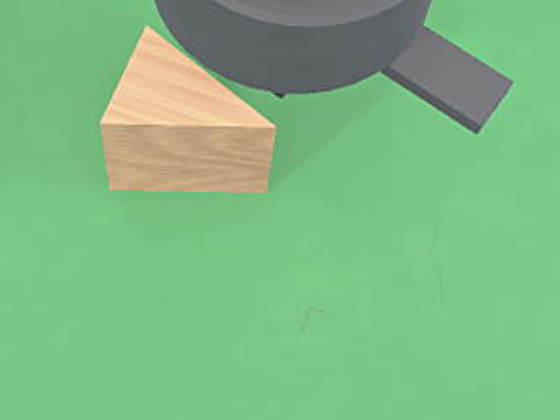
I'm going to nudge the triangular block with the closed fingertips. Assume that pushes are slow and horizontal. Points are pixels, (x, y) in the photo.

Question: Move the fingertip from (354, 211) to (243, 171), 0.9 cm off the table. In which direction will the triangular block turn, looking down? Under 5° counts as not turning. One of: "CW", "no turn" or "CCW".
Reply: no turn

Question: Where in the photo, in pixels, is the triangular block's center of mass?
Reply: (174, 127)

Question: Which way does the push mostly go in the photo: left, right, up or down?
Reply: left
